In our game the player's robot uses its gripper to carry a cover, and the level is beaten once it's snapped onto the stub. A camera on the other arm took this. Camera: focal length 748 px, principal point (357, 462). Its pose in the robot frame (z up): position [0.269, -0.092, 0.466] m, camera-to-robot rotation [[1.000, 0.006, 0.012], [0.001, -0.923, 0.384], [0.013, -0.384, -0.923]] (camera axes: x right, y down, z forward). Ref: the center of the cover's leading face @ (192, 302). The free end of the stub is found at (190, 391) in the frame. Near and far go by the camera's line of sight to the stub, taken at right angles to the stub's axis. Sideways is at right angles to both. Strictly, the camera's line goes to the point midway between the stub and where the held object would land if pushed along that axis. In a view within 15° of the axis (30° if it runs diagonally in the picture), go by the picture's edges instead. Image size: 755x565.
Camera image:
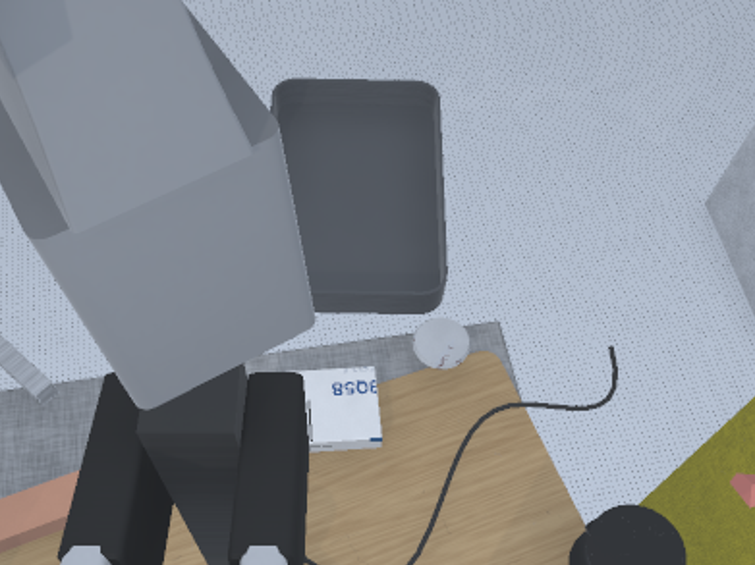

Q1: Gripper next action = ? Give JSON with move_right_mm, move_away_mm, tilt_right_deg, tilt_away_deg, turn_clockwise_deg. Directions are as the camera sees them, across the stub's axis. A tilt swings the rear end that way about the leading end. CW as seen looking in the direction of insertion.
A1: {"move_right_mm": -3.5, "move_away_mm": 8.9, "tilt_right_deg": 4, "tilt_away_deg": -1, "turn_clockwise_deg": 30}

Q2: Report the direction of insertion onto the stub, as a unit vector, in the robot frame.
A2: [0.01, -0.07, -1.00]

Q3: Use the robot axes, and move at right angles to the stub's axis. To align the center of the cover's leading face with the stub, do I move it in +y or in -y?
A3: +y

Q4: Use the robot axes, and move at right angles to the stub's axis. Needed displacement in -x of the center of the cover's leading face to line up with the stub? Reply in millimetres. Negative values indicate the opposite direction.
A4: 6.4

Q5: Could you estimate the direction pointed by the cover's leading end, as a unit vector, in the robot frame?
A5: [0.08, -0.07, -0.99]

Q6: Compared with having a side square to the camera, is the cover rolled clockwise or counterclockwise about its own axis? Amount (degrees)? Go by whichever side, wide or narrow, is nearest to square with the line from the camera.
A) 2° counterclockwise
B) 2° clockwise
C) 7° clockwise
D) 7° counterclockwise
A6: D
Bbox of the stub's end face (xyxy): [136, 351, 241, 432]
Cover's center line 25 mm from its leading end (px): (97, 73)
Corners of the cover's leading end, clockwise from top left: (72, 281), (236, 204), (321, 325), (141, 416)
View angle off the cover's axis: 42°
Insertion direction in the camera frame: [0.00, 0.45, 0.89]
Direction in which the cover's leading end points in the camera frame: [0.07, 0.45, 0.89]
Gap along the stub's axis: 27.5 mm
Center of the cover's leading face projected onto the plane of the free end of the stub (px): (233, 436)
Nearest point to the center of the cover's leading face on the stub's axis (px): (137, 248)
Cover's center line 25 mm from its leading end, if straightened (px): (122, 71)
